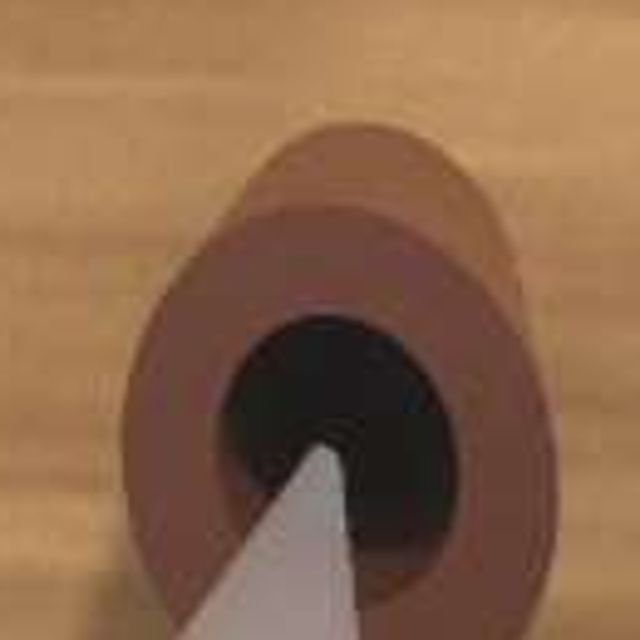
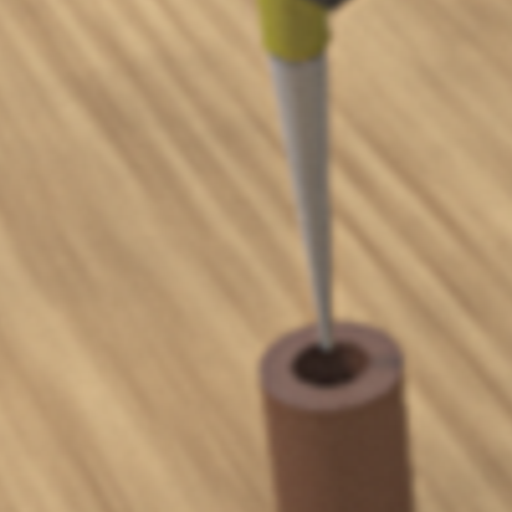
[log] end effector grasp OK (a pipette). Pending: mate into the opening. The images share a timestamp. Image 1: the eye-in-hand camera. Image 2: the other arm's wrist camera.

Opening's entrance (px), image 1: (336, 458)
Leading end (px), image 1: (323, 467)
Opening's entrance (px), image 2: (330, 363)
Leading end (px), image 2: (328, 345)
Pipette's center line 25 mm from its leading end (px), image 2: (312, 189)
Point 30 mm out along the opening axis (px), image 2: (311, 176)
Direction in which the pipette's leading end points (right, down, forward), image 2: [0.05, 0.83, 0.55]
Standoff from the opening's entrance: 3.4 mm
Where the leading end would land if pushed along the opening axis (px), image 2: (330, 366)
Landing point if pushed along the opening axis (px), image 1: (326, 451)
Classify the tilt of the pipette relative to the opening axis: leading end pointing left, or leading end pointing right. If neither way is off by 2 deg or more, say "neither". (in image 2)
neither
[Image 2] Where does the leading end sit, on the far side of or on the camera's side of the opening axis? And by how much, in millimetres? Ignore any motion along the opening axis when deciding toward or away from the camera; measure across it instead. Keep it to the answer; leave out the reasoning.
0.5 mm to the camera's side
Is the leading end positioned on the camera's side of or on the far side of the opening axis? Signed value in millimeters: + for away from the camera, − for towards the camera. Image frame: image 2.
-0.5
